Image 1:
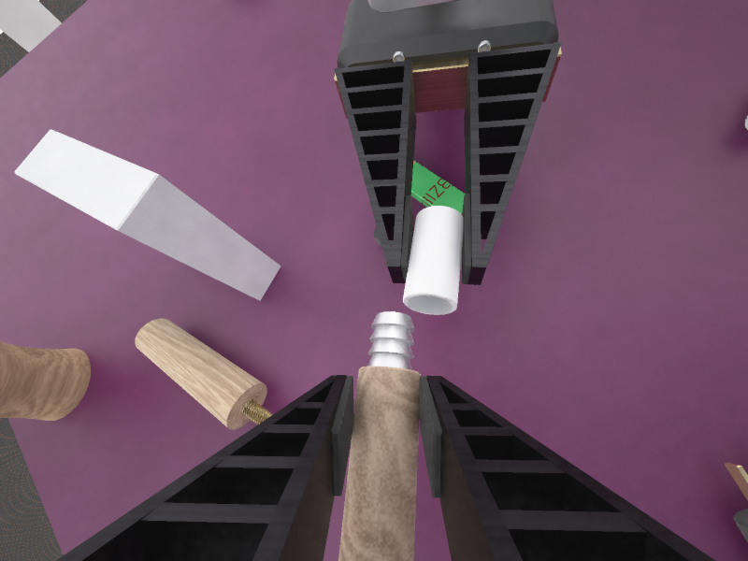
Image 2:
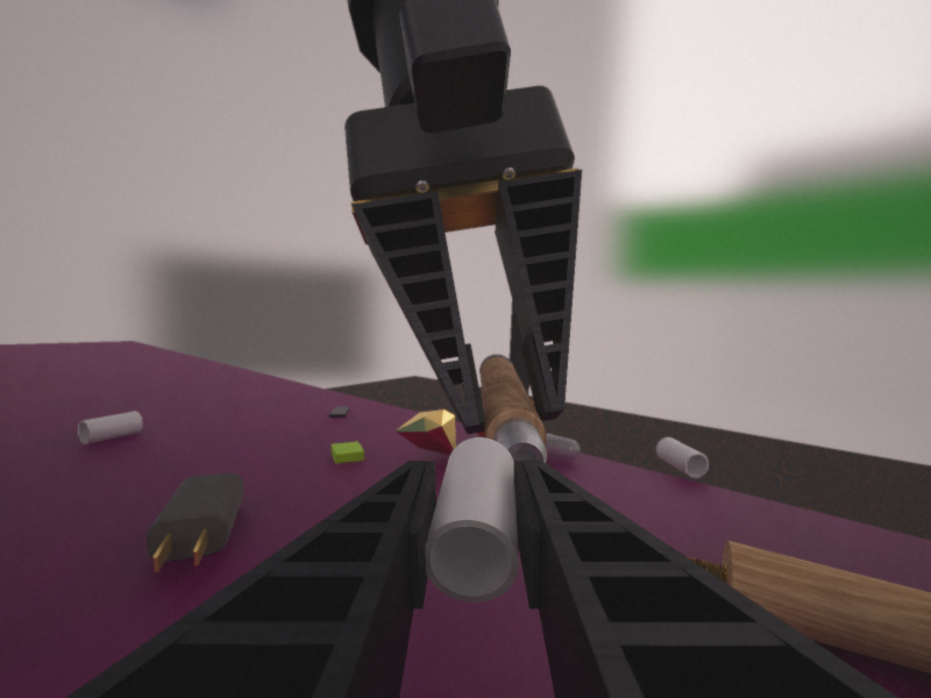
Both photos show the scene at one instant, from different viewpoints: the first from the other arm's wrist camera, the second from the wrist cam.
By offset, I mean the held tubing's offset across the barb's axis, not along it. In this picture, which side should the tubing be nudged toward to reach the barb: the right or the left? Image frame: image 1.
It should be nudged toward the left.
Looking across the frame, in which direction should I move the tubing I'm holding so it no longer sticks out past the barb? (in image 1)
To the left.
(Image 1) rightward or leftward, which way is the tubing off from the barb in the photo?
rightward
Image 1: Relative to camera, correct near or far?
Far
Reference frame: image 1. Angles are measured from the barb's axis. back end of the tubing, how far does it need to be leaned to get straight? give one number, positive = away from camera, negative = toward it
-4°
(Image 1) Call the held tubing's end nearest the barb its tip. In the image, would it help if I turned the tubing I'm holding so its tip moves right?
Yes
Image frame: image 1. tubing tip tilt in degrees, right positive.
-5
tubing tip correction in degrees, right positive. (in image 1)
5
